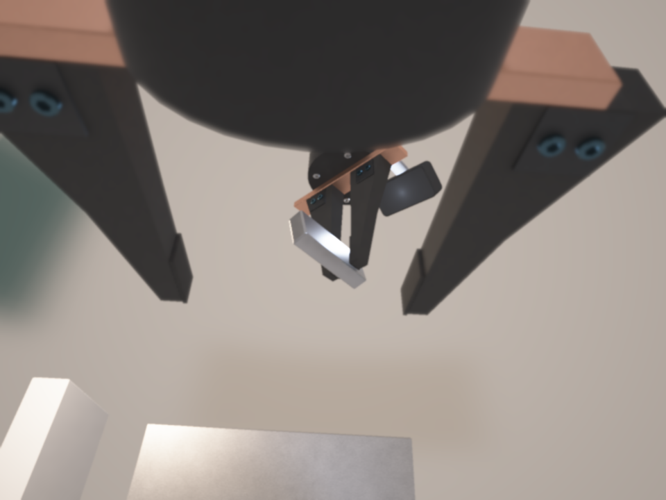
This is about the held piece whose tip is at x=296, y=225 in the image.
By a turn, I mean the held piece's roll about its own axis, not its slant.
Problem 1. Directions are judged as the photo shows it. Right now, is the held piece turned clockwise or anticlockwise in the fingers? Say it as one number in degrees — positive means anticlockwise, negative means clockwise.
17

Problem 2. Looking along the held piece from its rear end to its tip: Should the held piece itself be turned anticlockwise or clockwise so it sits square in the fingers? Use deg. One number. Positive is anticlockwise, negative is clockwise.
17

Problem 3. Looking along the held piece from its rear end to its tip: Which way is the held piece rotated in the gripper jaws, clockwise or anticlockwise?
clockwise

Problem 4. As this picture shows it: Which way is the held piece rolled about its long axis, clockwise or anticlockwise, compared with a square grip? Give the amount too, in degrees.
anticlockwise, 17°
